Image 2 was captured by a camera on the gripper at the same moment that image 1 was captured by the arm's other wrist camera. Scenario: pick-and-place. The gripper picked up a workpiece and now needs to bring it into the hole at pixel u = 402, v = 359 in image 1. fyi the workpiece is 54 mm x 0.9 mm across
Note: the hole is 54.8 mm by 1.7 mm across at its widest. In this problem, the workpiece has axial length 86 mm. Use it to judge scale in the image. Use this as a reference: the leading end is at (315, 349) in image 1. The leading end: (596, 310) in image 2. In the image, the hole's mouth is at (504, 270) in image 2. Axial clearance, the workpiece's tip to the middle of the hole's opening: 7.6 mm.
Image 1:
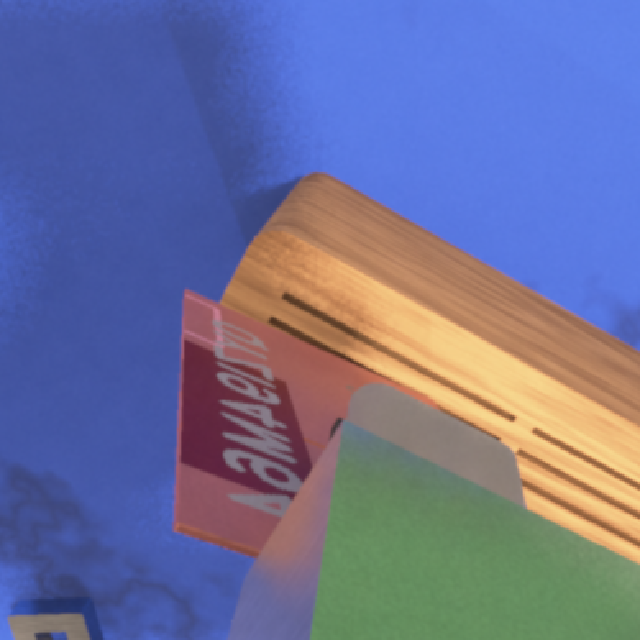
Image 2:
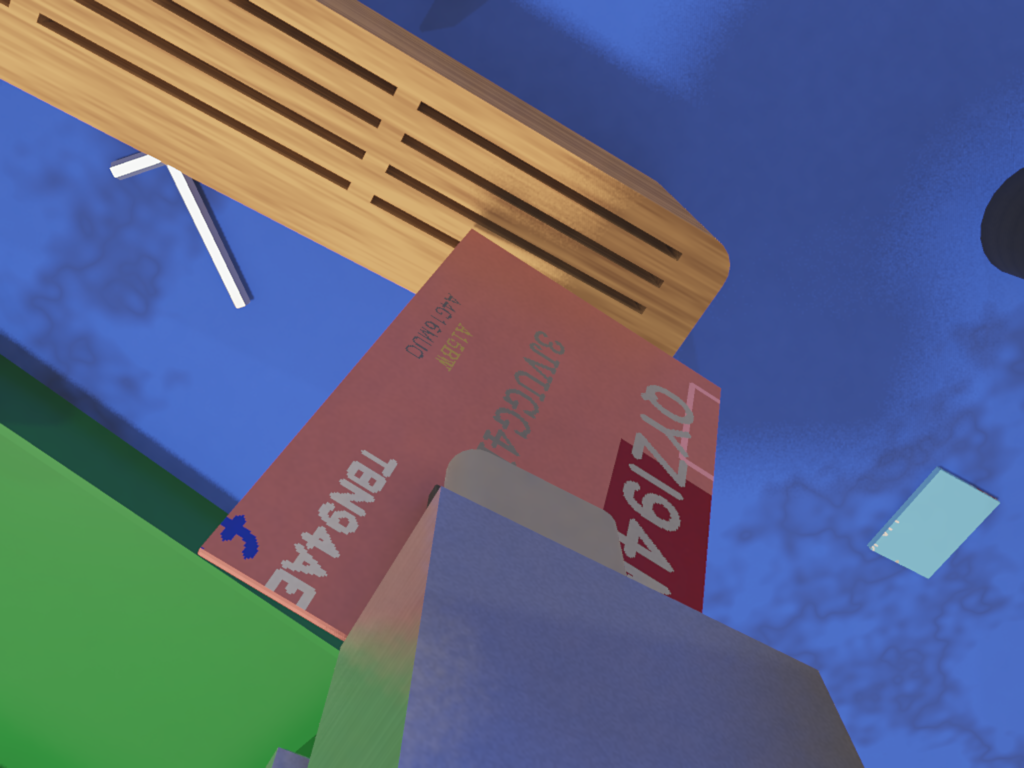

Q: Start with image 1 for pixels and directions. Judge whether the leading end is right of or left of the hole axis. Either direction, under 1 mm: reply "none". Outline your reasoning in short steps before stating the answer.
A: Leading end at (315, 349), hole at (402, 359)
Gap along the axis ≈ 7.6 mm
Pushed straight in, it lands at (321, 333)
Its miss has a component of 84.5 px left
Scale that way ≈ 4.91 px/mm
Offset = 84.5 / 4.91 = 17.2 mm
Answer: Left
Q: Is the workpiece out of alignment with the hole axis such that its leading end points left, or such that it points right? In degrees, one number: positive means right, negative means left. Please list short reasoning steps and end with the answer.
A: Leading end at (315, 349)
30 mm back along its center line: (342, 405)
If it were straight, that would be at (286, 426)
The difference has a component of 48.9 px right
At about 6.27 px/mm, that's 48.9 / 6.27 = 7.8 mm
Its tail end leans asin(7.8 / 30) = 15° that way, so its leading end points left
Answer: -15
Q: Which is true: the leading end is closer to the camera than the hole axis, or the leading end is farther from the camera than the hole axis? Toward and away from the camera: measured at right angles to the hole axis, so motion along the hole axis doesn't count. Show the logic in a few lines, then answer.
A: Image 1: leading end at (315, 349), hole at (402, 359)
Image 2: leading end at (596, 310), hole at (504, 270)
Let g be the gap along the axis, d the offset away from image 1's camera, and s the offset to the right in image 1
s ≈ -17.2 mm
In image 1 it looks 0.2 mm out along the axis: 0.43 g + 0.9 d + 0.11 s = 0.2
In image 2 it looks 9.1 mm out along the axis: 0.3 g - 0.9 d - 0.33 s = 9.1
Solving: g = 7.6 mm, d = -1.3 mm
Answer: Closer
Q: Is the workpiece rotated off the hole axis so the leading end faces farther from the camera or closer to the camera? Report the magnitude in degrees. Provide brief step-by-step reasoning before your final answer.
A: Leading end at (315, 349)
30 mm back along its center line: (342, 405)
If it were straight, that would be at (286, 426)
The difference has a component of 28.7 px closer to the camera
At about 5.45 px/mm, that's 28.7 / 5.45 = 5.3 mm
Its tail end leans asin(5.3 / 30) = 10° that way, so its leading end points farther from the camera
Answer: 10° farther
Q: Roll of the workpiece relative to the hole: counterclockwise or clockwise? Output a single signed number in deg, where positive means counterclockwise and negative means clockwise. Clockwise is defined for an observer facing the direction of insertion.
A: 0
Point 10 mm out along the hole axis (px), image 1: (399, 381)
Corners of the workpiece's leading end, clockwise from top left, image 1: (192, 291), (426, 396), (424, 400), (190, 296)
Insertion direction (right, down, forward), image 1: [0.04, -0.38, 0.93]
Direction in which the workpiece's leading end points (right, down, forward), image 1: [-0.25, -0.26, 0.93]
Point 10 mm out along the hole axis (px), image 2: (506, 287)
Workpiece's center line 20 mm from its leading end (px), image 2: (576, 363)
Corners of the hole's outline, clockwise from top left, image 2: (377, 196), (626, 331), (621, 338), (373, 204)
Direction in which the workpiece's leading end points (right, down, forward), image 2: [0.25, -0.50, 0.83]
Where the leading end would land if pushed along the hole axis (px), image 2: (591, 296)
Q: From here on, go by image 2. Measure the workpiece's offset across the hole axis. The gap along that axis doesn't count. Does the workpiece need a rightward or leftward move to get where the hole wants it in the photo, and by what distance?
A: Leftward, 14.4 mm
